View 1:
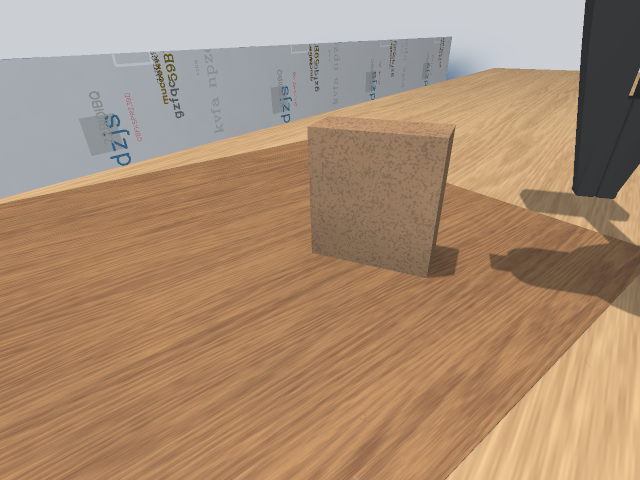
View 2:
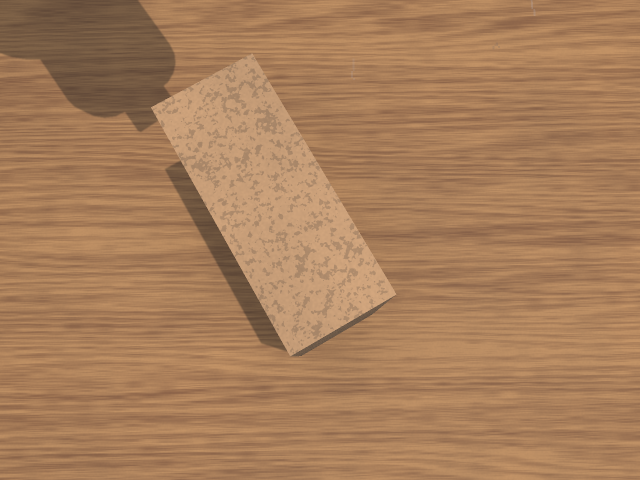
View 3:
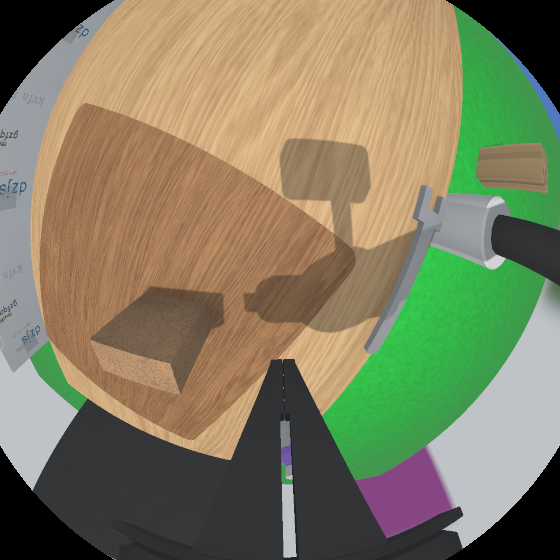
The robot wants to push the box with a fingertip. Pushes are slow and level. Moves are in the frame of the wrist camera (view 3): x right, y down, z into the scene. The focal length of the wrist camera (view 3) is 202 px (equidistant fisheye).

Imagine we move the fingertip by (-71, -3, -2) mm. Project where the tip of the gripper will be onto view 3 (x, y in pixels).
(183, 354)

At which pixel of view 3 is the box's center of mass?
(155, 335)

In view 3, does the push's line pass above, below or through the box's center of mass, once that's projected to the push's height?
Through it

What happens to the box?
It slides along with almost no turn.

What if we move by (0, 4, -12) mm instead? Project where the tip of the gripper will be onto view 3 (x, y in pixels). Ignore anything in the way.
(283, 377)

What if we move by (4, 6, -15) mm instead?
(290, 381)

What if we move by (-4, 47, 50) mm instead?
(277, 385)
